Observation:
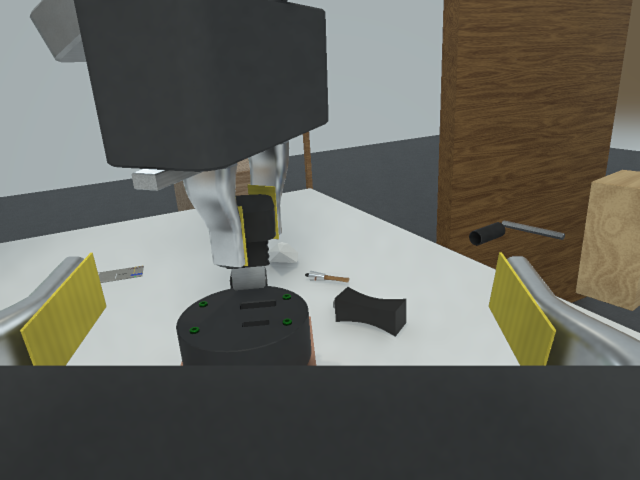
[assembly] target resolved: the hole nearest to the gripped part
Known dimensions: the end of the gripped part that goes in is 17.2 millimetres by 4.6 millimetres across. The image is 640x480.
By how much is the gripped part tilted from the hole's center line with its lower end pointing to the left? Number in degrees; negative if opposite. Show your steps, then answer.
Lower end at (249, 287)
30 mm back along its center line: (245, 234)
If it were straight, that would be at (243, 234)
The difference has a component of 2.4 px to the right
At about 1.99 px/mm, that's 2.4 / 1.99 = 1.2 mm
Its rear end leans asin(1.2 / 30) = 2° that way, so its lower end points to the left
Answer: 2
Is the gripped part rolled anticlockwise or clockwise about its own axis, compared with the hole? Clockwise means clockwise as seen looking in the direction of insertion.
anticlockwise
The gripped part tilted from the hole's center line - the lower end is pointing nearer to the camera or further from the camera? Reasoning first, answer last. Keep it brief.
If it were straight, the gripped part would be seen about 65° from end-on
It's seen about 62° from end-on
Its rear end leans 65 - 62 = 3° nearer to the camera, so its lower end points further from the camera
Answer: further
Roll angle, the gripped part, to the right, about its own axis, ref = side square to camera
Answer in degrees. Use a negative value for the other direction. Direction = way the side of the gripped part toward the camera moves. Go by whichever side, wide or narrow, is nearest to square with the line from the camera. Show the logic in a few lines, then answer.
Across its lower end, its midline runs from (234, 288) to (263, 285)
Square to the camera, that would run from (234, 288) to (263, 286)
So it's rolled about 1° to the right
Answer: 1
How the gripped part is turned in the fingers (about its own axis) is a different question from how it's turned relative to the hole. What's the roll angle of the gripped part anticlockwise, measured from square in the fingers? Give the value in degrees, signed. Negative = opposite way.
31
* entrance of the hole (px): (257, 304)
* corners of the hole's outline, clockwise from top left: (240, 302), (275, 299), (275, 305), (239, 308)
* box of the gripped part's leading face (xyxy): [234, 284, 264, 290]
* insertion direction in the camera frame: [0.06, 0.94, 0.34]
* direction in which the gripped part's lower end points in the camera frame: [0.01, 0.93, 0.37]
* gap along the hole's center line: 12.2 mm
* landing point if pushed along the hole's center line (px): (251, 307)
